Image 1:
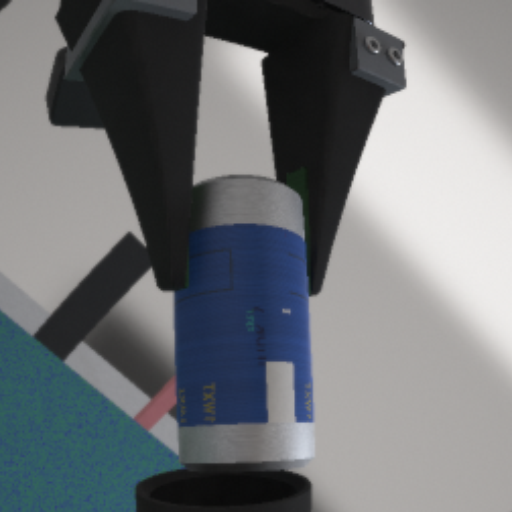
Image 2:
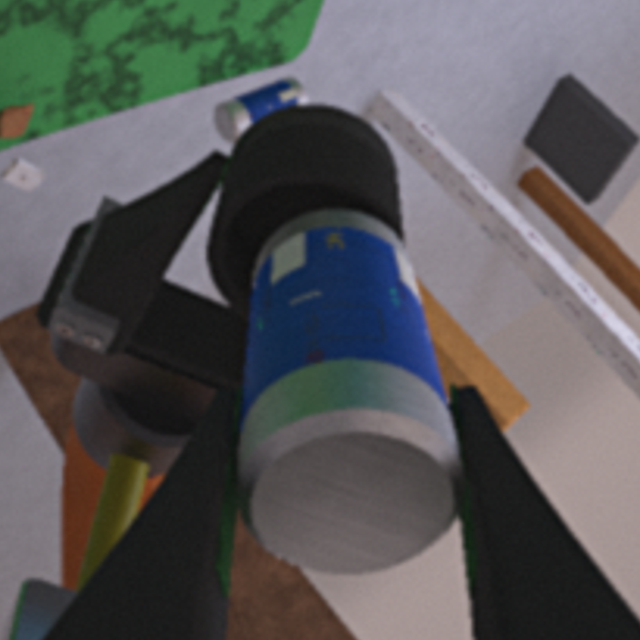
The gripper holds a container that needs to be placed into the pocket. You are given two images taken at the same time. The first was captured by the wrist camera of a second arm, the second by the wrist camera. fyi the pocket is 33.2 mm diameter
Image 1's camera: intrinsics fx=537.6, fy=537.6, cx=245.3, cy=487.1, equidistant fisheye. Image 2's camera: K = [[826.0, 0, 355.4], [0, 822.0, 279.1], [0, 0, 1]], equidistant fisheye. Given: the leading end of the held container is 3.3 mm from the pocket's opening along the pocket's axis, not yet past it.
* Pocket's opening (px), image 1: [223, 483]
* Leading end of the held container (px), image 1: [247, 467]
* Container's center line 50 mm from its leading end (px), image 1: [239, 252]
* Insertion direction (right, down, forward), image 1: [0.02, 0.97, 0.25]
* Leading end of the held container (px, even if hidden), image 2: [333, 276]
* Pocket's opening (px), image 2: [305, 260]
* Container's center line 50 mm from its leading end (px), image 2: [347, 442]
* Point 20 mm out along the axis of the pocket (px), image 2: [300, 325]
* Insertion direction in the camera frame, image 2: [-0.01, -0.60, 0.80]
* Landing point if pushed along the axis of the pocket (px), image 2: [333, 266]
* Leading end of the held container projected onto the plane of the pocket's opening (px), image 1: [247, 481]
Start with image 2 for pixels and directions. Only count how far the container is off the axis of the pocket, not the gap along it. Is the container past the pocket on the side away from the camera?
Yes
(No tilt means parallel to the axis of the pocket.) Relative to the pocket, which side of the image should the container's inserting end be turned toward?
Right
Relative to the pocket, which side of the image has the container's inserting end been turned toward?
Left
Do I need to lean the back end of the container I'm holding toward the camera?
No.
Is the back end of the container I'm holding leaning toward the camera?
Yes.
